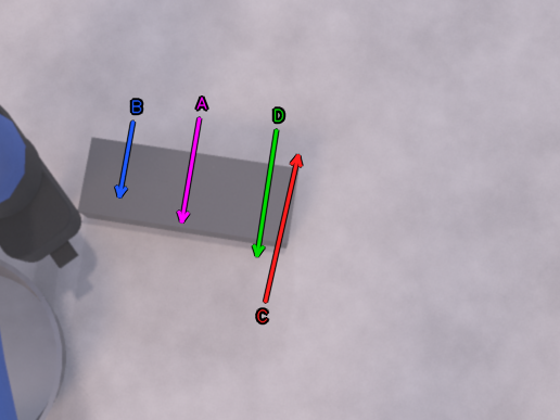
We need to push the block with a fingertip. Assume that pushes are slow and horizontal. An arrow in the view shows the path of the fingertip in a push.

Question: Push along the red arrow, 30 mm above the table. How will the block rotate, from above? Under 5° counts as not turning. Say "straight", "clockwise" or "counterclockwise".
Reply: counterclockwise

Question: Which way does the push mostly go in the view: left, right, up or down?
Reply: up

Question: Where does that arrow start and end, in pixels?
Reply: From (265, 301) to (298, 156)
